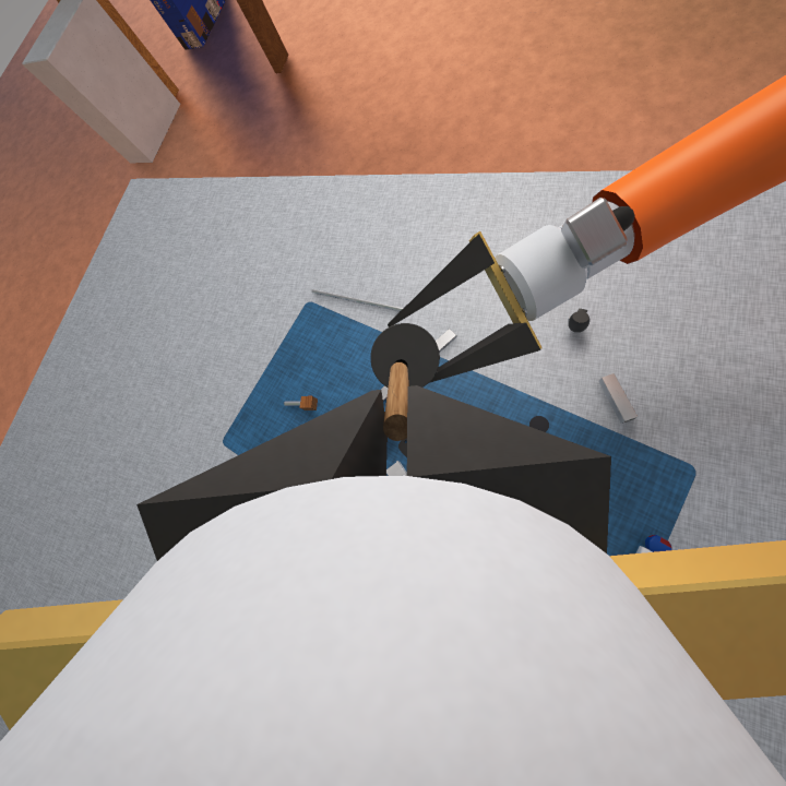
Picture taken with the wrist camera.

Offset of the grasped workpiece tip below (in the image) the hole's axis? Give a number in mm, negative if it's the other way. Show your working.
Leading end at (399, 371), hole at (400, 366)
Gap along the axis ≈ 66.9 mm
Pushed straight in, it lands at (395, 361)
Its miss has a component of 4.9 px up in the image
Scale that way ≈ 1.43 px/mm
Offset = 4.9 / 1.43 = 3.4 mm
=> -3.4

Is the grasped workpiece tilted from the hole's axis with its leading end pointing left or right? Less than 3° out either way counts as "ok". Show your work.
Leading end at (399, 371)
50 mm back along its center line: (398, 400)
If it were straight, that would be at (403, 383)
The difference has a component of 5.0 px left
At about 2.55 px/mm, that's 5.0 / 2.55 = 2.0 mm
Its rear end leans asin(2.0 / 50) = 2° that way, so its leading end points right
=> ok

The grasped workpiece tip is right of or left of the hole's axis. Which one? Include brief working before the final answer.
Leading end at (399, 371), hole at (400, 366)
Gap along the axis ≈ 66.9 mm
Pushed straight in, it lands at (395, 361)
Its miss has a component of 5.1 px left
Scale that way ≈ 1.43 px/mm
Offset = 5.1 / 1.43 = 3.6 mm
=> Left

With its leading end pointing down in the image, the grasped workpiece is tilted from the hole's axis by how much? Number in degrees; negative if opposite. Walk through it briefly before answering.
Leading end at (399, 371)
50 mm back along its center line: (398, 400)
If it were straight, that would be at (403, 383)
The difference has a component of 16.8 px down in the image
At about 2.52 px/mm, that's 16.8 / 2.52 = 6.7 mm
Its rear end leans asin(6.7 / 50) = 8° that way, so its leading end points up in the image
=> -8

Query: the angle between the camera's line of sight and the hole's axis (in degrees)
5°

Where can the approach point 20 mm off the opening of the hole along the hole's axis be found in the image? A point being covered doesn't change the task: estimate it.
(402, 369)
